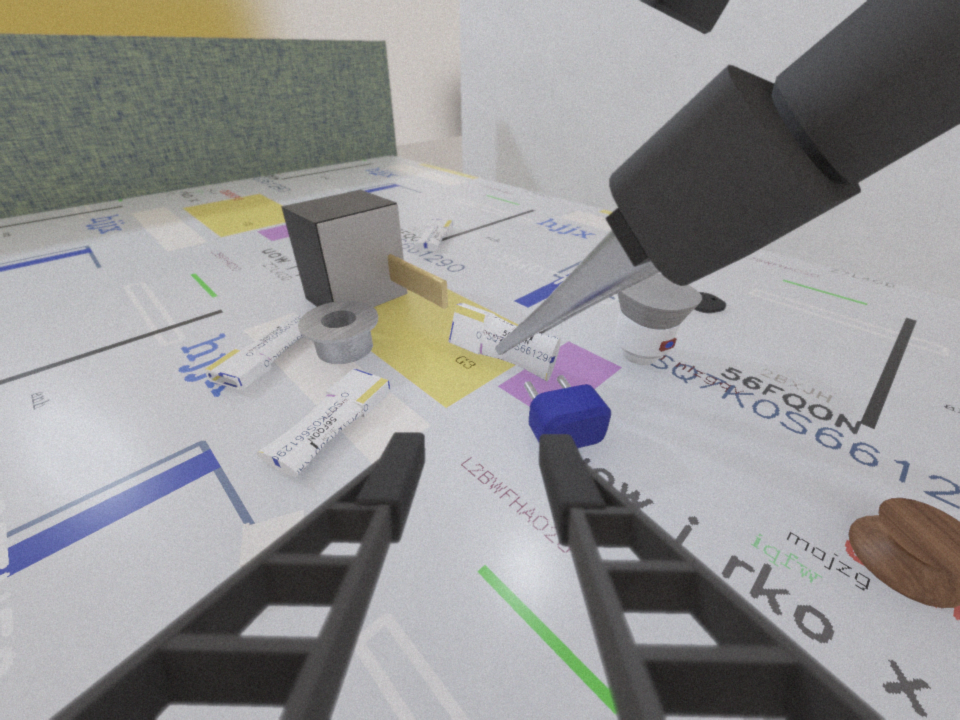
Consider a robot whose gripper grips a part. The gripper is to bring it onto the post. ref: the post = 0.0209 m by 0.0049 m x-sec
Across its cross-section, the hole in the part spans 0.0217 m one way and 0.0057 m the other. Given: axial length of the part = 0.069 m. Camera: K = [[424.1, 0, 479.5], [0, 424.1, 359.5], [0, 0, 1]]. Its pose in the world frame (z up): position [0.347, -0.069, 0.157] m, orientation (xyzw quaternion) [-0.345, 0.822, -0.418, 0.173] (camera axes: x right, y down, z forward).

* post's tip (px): x=444, y=294
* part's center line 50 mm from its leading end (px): x=524, y=348
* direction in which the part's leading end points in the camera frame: [-0.81, -0.34, 0.48]
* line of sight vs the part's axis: 57°
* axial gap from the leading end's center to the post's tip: 20.5 mm
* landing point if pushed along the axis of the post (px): x=435, y=311
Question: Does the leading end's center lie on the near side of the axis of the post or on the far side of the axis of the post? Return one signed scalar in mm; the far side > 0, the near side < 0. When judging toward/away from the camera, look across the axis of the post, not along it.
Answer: -1.0
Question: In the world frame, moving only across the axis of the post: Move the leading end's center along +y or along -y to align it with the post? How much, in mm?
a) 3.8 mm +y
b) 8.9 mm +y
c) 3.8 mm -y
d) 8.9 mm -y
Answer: d
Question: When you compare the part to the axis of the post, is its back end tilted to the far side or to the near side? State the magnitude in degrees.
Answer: far side, 7°
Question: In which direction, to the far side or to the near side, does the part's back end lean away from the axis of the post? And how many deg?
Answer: far side, 7°
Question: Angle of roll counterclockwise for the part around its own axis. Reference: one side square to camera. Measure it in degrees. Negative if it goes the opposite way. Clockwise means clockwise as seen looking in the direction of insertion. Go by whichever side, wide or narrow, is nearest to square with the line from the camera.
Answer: 16
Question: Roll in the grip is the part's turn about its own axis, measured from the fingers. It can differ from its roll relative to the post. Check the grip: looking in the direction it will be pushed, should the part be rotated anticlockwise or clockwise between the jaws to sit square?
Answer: It should be rotated anticlockwise between the jaws.
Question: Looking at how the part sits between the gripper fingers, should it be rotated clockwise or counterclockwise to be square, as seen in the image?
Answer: Counterclockwise
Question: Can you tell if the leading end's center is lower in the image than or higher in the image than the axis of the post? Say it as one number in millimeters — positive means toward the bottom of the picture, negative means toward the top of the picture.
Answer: 12.4
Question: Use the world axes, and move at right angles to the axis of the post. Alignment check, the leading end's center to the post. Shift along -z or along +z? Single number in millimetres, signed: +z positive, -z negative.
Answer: 8.7
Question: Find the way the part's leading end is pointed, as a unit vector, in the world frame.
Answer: [0.99, 0.16, -0.01]
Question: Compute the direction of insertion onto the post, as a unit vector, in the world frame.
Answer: [1.00, 0.00, 0.00]
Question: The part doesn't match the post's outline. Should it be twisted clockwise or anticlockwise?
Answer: anticlockwise
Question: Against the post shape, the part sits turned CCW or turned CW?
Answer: CW
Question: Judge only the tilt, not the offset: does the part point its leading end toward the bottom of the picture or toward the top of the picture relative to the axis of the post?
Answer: down
